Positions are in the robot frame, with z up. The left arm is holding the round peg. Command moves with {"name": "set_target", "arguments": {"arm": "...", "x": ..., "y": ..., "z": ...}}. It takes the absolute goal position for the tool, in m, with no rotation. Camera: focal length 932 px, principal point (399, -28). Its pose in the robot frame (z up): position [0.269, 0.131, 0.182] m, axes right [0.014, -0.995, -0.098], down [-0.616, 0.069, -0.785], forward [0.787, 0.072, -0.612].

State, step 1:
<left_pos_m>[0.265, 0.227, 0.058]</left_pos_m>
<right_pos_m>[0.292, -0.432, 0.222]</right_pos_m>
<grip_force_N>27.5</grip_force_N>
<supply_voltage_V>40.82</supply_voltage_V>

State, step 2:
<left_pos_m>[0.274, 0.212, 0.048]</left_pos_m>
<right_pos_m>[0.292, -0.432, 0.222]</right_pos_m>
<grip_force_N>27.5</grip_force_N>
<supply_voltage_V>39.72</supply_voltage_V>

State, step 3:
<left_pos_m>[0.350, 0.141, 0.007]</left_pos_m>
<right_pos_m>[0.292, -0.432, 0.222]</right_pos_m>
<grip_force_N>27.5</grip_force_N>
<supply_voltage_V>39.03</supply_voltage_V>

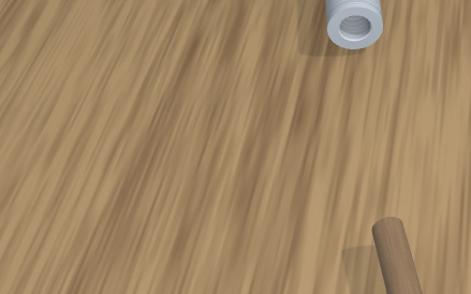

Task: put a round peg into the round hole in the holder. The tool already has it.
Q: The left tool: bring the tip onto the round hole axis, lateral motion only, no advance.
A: {"name": "set_target", "arguments": {"arm": "left", "x": 0.350, "y": 0.144, "z": 0.008}}
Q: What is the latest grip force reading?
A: 27.5 N
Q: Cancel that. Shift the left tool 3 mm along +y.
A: {"name": "set_target", "arguments": {"arm": "left", "x": 0.350, "y": 0.144, "z": 0.007}}
